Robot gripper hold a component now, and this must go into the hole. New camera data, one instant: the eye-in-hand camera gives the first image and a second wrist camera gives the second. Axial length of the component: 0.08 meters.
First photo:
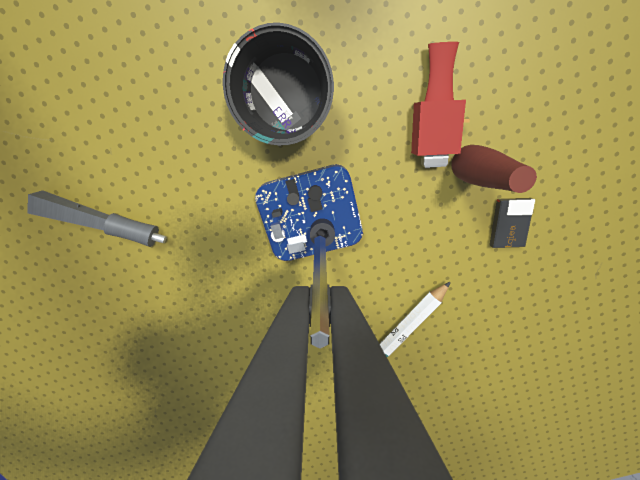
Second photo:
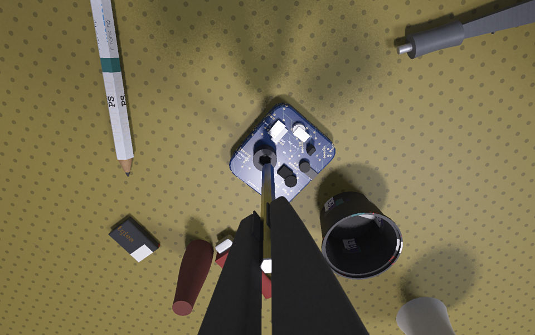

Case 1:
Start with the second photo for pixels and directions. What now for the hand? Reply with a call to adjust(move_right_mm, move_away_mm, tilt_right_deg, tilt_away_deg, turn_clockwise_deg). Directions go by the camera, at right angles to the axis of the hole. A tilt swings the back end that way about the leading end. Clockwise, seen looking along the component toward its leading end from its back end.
adjust(-1.7, 0.1, 0, 0, -15)
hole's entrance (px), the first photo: (322, 235)
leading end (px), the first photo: (319, 240)
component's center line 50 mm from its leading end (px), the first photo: (319, 289)
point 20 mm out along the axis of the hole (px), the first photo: (322, 249)
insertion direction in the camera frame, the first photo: [0.00, -0.36, 0.93]
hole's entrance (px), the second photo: (264, 160)
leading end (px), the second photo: (267, 167)
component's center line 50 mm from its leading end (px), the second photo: (268, 215)
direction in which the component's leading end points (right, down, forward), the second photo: [0.00, -0.36, 0.93]
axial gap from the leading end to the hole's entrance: 0.0111 m
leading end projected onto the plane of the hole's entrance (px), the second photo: (267, 160)
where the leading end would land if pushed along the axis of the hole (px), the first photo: (319, 233)
